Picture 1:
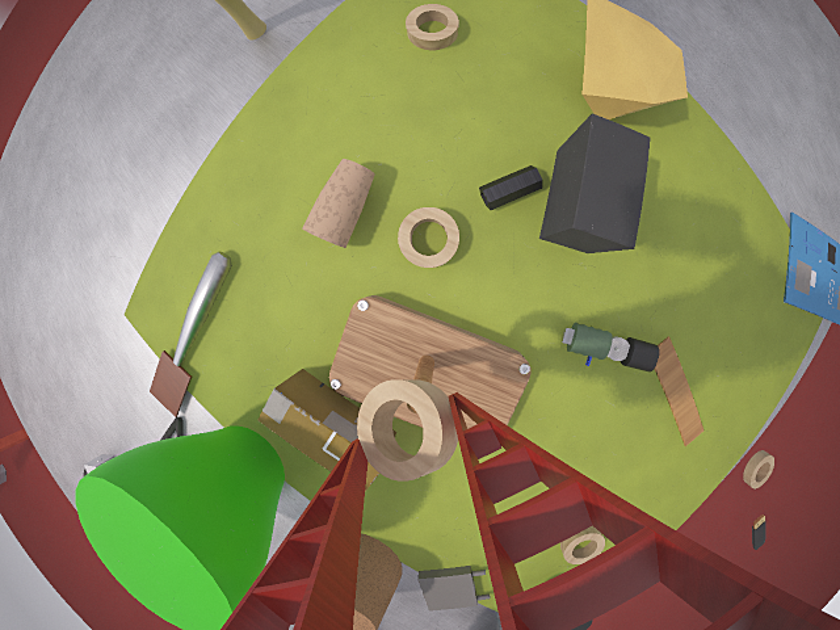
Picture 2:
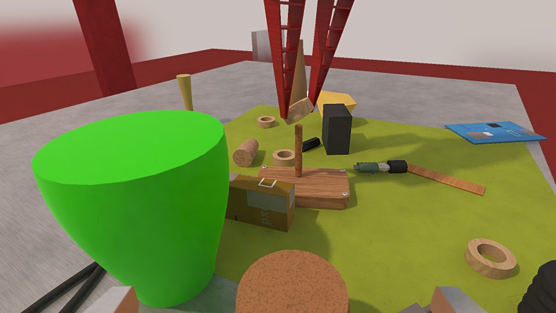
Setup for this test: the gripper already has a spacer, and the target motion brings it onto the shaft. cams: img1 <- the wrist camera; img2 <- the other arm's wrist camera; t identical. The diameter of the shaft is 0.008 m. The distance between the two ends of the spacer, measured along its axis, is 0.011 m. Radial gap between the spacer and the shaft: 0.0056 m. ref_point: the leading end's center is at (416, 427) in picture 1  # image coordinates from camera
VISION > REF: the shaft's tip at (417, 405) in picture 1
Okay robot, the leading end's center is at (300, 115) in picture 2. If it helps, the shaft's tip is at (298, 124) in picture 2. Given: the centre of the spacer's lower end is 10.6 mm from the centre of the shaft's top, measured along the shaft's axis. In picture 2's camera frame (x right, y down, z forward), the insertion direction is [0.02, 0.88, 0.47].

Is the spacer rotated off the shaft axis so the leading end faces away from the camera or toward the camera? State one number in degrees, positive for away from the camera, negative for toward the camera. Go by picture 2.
-7
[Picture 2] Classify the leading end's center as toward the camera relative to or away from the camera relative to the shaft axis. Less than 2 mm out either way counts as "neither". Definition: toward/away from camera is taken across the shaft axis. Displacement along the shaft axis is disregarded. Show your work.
Picture 2: leading end at (300, 115), shaft at (298, 124)
Picture 1: leading end at (416, 427), shaft at (417, 405)
Let g be the gap along the axis, d the offset away from picture 2's camera, and s the offset to the right in picture 2
s ≈ 1.5 mm
In picture 2 it looks 8.5 mm out along the axis: 0.93 g + 0.37 d = 8.5
In picture 1 it looks 7.4 mm out along the axis: 0.37 g - 0.92 d + 0.1 s = 7.4
Solving: g = 10.6 mm, d = -3.6 mm
Answer: toward
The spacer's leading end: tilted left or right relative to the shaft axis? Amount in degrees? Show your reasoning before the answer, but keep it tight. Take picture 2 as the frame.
Leading end at (300, 115)
10 mm back along its center line: (294, 107)
If it were straight, that would be at (300, 106)
The difference has a component of 5.4 px left
At about 1.04 px/mm, that's 5.4 / 1.04 = 5.2 mm
Its back end leans asin(5.2 / 10) = 31° that way, so its leading end points right
Answer: 31° right
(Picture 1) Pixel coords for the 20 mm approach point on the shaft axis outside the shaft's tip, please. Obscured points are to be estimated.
(412, 428)
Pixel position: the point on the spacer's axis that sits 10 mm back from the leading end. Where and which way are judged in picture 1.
(398, 430)
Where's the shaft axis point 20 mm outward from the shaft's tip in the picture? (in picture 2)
(298, 105)
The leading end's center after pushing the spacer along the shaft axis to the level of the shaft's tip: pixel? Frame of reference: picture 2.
(300, 126)
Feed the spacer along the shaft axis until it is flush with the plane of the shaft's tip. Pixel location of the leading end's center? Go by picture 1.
(418, 415)
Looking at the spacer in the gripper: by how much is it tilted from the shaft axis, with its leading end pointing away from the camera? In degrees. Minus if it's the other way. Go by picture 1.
11
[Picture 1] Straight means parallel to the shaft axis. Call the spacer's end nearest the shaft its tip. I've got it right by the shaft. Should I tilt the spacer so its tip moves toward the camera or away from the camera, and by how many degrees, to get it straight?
Tip toward the camera, 11°
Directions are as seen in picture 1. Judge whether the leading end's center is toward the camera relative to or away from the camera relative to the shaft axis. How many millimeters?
3.7 mm away
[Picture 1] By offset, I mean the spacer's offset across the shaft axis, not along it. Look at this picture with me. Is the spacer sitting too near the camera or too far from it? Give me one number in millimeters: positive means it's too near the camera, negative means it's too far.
-3.7 mm
